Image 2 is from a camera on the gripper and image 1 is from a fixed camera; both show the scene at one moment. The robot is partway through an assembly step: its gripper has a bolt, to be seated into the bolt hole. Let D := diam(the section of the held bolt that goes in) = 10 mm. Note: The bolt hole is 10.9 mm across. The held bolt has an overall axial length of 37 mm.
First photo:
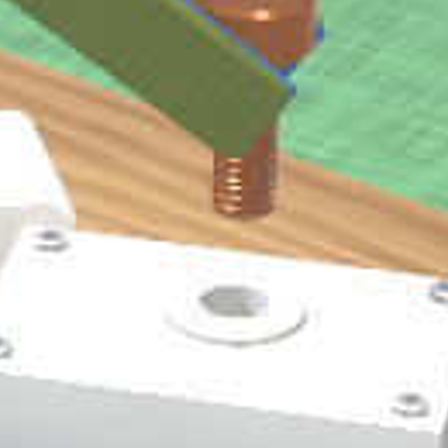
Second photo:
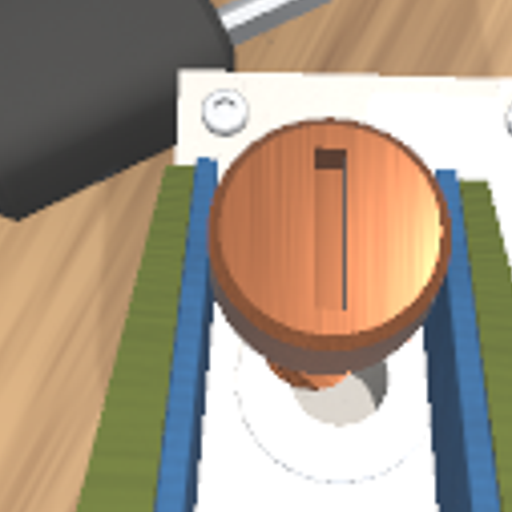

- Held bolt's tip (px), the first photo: x=243, y=206
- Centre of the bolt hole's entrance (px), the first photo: x=234, y=301
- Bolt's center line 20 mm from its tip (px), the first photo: x=248, y=89
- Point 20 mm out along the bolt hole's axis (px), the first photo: x=239, y=187
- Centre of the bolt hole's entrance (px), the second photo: x=339, y=377
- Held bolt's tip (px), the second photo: x=311, y=343
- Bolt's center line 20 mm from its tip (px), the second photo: x=320, y=288
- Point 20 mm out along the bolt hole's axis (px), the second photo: x=351, y=332
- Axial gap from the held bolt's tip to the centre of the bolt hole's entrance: 15 mm
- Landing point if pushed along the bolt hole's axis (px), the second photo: x=306, y=376
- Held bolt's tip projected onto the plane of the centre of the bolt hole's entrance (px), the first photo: x=239, y=290
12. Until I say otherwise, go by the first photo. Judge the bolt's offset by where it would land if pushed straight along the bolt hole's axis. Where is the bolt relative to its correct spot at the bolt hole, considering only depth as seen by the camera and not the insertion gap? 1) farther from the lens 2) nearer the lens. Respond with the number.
1
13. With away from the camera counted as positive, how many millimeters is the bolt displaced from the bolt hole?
4 mm
